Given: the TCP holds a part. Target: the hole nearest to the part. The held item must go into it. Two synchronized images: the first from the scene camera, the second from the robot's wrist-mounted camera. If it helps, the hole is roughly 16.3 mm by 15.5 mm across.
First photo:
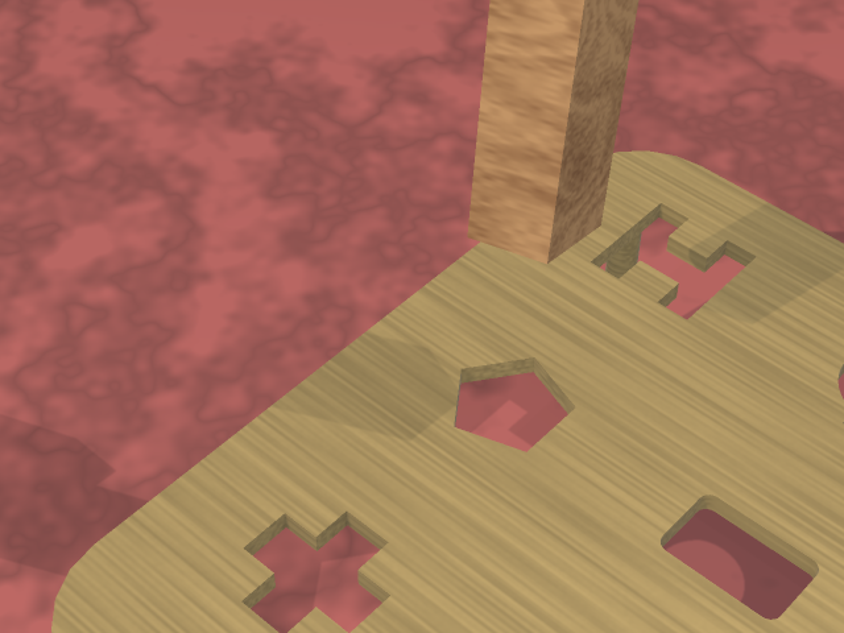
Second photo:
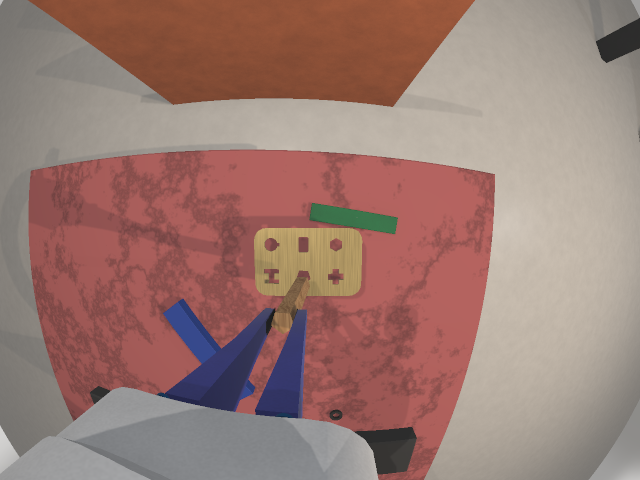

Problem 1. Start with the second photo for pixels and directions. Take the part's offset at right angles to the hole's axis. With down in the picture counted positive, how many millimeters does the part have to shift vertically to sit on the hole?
1 mm
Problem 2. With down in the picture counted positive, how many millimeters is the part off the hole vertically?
-1 mm
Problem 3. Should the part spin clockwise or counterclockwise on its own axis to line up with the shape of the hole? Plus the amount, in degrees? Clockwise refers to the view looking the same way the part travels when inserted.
counterclockwise, 1°
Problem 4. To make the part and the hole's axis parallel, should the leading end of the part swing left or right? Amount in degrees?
left, 5°
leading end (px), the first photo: (529, 217)
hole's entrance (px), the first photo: (510, 401)
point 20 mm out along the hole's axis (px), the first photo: (517, 294)
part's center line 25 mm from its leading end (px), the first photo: (552, 32)
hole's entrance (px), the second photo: (303, 276)
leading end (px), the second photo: (302, 283)
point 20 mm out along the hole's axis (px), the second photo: (302, 281)
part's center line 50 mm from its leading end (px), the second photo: (294, 298)
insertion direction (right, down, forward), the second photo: [-0.02, -0.09, 1.00]
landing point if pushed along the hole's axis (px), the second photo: (303, 275)
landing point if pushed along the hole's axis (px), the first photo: (516, 405)
